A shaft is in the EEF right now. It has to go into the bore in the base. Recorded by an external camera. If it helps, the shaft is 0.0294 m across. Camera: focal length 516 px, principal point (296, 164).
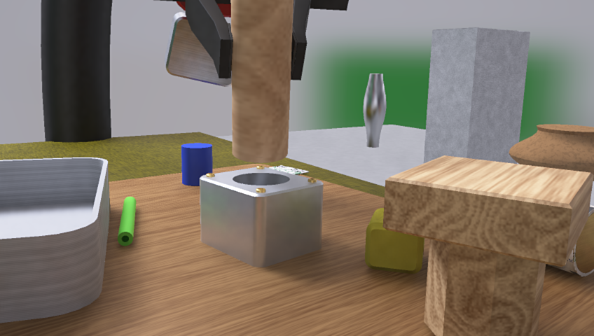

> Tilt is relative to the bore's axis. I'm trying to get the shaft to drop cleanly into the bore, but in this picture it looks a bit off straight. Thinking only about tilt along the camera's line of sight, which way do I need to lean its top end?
Away from the camera
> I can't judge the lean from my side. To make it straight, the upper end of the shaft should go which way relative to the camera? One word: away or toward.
away
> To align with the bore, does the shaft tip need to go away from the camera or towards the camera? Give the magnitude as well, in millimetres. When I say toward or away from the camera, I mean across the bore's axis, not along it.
Hard to tell from this view: probably between 12.0 mm towards and 1.0 mm towards. I'd look again from closer, or from another side.
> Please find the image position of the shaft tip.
(260, 152)
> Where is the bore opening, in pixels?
(261, 178)
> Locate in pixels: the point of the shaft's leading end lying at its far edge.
(260, 142)
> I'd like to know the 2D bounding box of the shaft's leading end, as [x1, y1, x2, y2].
[232, 142, 287, 162]
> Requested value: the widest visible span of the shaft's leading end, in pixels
56 px
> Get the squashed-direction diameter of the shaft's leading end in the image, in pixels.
20 px
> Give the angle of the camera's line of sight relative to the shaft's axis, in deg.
68.7 deg
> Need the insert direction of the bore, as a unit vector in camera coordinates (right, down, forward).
[-0.02, 0.98, 0.19]
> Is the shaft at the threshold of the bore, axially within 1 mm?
No
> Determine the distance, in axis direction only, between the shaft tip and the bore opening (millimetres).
13.0 mm
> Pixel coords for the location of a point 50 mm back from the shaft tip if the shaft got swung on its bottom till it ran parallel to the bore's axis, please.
(260, 55)
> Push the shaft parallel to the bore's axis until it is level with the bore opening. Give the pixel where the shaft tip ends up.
(260, 176)
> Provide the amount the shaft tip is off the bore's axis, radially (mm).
5.7 mm
